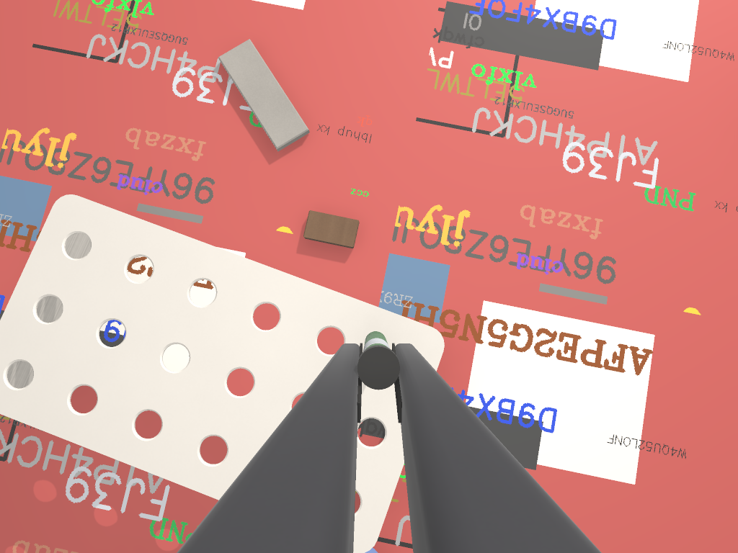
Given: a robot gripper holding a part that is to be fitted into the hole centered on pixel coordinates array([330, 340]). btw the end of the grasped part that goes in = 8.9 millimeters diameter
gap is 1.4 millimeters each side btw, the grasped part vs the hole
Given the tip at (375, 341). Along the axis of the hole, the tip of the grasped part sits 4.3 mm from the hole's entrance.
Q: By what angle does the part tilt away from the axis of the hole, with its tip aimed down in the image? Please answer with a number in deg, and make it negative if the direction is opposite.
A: -4

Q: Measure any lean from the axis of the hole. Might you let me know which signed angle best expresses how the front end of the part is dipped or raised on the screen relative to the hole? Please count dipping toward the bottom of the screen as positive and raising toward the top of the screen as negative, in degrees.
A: -4°

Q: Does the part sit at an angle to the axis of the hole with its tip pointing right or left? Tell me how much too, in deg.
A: 0°

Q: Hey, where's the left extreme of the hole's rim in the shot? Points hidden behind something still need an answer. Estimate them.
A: (316, 340)

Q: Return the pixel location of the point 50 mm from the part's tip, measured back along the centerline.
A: (376, 353)

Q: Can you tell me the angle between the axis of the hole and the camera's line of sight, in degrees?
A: 4°

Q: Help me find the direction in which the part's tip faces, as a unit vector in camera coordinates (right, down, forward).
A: [0.00, 0.05, 1.00]

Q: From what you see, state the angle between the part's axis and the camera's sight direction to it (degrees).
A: 4°

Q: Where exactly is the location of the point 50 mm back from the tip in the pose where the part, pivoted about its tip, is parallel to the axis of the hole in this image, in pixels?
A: (377, 341)

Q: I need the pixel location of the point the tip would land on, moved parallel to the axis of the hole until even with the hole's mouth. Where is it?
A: (375, 341)

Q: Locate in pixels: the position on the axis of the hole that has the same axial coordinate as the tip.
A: (329, 340)
